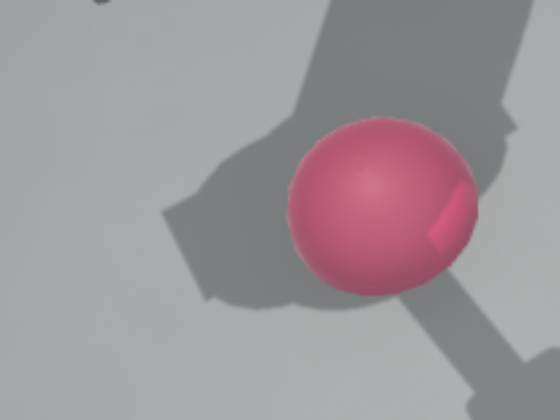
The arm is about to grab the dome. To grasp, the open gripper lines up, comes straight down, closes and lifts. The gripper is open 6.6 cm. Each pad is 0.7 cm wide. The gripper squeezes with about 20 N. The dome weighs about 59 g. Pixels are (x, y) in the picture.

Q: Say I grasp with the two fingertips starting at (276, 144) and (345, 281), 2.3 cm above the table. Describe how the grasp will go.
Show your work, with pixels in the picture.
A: Way in: clear.
The fingers overlap it by 0.7 cm from their tips.
They meet a corner or a slope.
That's too steep for friction to hold.
Answer: It slips out as the fingers close.
